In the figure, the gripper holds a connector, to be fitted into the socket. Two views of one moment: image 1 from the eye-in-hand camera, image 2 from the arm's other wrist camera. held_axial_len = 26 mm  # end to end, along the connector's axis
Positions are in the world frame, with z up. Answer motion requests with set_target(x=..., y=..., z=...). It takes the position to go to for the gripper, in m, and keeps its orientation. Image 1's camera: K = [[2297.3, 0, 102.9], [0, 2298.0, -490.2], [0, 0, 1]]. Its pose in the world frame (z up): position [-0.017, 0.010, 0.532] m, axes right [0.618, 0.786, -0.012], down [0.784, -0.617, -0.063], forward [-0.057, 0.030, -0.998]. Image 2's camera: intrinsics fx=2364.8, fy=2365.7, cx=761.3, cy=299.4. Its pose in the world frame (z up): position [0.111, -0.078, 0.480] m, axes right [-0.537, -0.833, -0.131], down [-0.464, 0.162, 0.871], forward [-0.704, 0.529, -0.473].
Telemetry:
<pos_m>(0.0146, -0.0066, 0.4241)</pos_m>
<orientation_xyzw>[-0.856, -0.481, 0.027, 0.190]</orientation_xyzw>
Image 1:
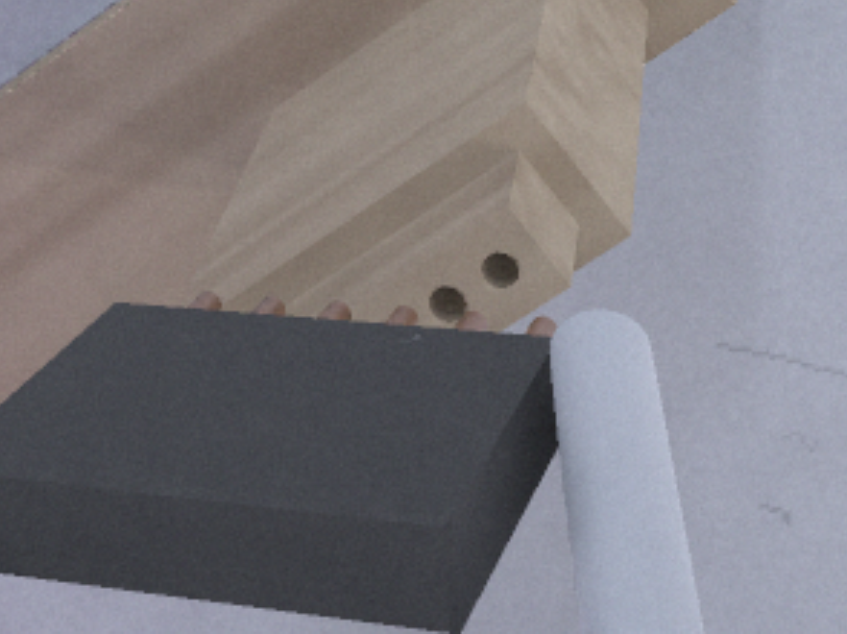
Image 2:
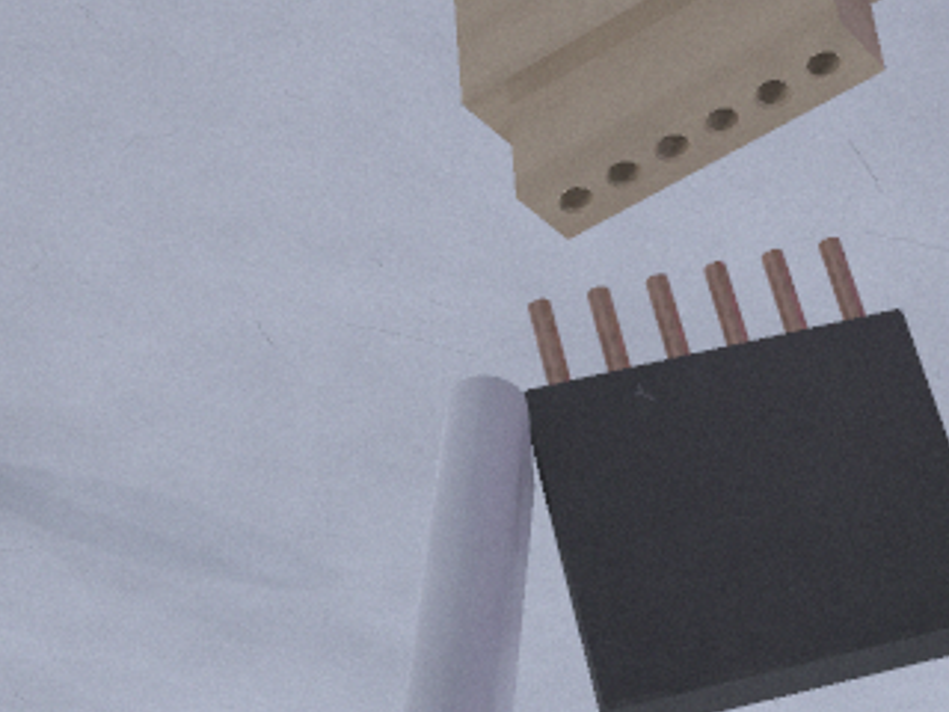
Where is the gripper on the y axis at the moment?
-0.0066 m

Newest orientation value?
[-0.856, -0.481, 0.027, 0.190]
